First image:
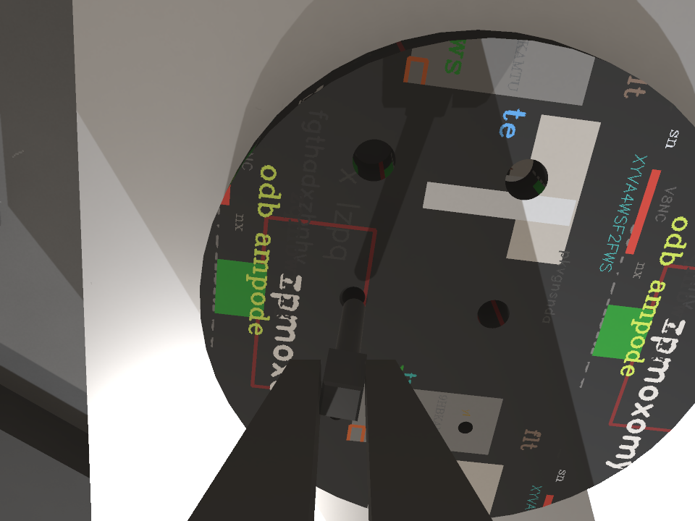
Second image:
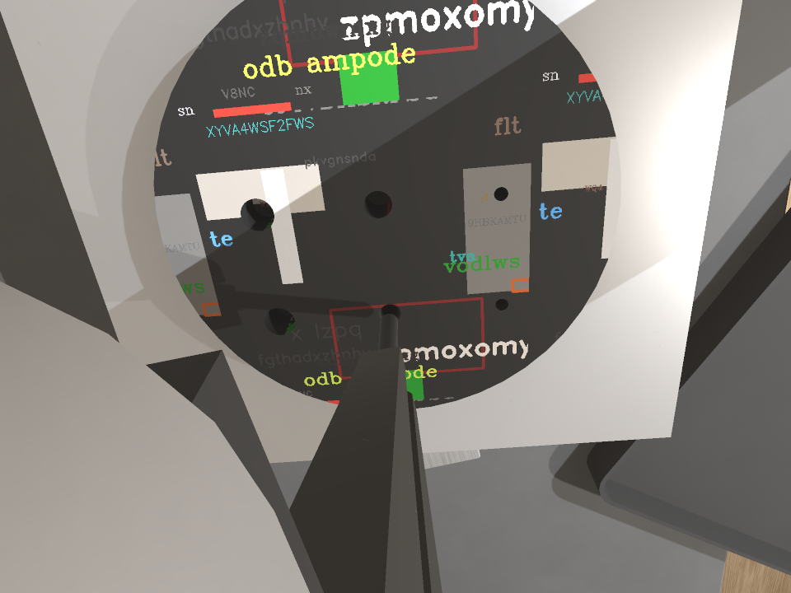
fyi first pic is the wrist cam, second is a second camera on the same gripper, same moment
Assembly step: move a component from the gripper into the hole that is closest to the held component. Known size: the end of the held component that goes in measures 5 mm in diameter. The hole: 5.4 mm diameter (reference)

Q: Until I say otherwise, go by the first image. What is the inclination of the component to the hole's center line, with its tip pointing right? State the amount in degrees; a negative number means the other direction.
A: 4

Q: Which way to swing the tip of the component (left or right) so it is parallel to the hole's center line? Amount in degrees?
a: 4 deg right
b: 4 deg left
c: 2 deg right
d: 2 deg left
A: b

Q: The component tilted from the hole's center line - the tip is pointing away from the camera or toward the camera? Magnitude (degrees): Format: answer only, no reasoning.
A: Away, 1 deg

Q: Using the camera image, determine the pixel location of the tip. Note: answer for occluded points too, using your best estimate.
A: x=354, y=307

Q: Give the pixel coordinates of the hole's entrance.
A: x=353, y=298

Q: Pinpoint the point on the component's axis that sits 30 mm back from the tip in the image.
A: x=343, y=379

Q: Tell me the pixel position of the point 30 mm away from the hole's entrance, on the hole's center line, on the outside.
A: x=354, y=369

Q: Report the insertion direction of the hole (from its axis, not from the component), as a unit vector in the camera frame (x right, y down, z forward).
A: [0.00, -0.42, 0.91]

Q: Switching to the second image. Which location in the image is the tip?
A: x=389, y=319

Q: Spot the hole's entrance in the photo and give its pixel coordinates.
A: x=389, y=313

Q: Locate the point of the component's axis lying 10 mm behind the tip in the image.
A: x=388, y=339

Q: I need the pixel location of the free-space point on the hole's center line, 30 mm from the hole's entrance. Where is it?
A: x=387, y=368

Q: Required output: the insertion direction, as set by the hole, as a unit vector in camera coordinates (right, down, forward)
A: [0.01, -0.43, 0.90]

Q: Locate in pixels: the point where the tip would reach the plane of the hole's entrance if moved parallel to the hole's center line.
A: x=389, y=312

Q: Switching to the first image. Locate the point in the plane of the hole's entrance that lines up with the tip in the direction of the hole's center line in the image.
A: x=354, y=298
